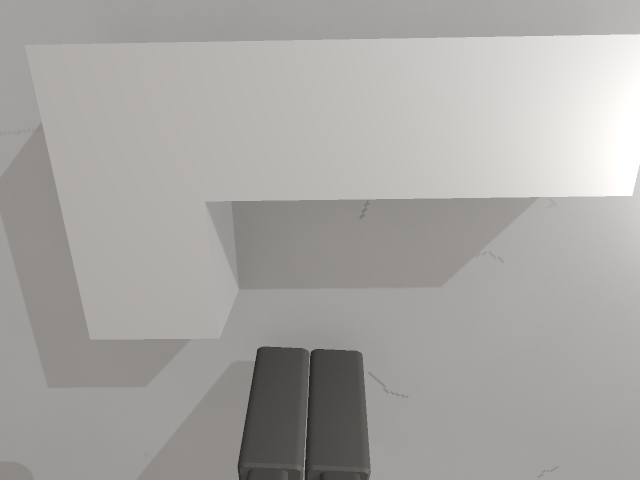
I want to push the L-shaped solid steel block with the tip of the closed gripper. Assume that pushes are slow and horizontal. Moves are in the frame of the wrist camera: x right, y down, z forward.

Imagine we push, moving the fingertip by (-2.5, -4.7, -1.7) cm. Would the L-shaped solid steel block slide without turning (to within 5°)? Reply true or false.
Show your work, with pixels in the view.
The push goes from (309, 362) to (163, 117).
In the view, it goes mostly up.
The center of mass is at (299, 150). Projected to the push's height, it's at (300, 146).
The push's line passes left of the center of mass.
Pushing up, left of the center of mass, turns it clockwise.
Answer: false
